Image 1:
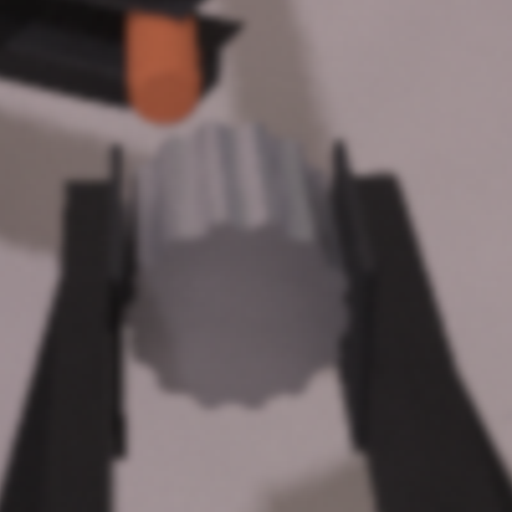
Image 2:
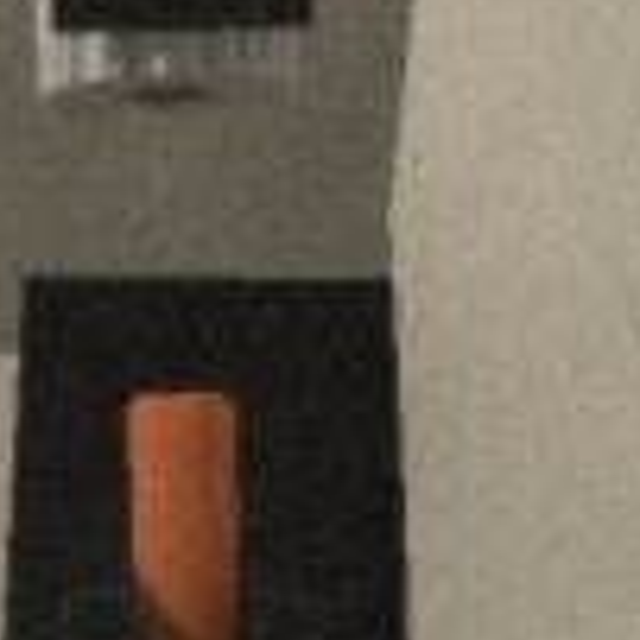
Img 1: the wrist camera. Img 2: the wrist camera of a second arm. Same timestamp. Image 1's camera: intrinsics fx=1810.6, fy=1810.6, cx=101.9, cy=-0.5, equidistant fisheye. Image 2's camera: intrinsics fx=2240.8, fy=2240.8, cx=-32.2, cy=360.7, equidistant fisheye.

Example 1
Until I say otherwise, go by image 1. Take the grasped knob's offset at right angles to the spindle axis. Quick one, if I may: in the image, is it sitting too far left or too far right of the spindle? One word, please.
right
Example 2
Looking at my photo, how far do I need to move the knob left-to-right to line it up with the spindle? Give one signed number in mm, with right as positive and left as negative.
-5 mm
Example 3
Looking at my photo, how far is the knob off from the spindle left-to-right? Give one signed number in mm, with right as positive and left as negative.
+5 mm
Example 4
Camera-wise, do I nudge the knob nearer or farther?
nearer
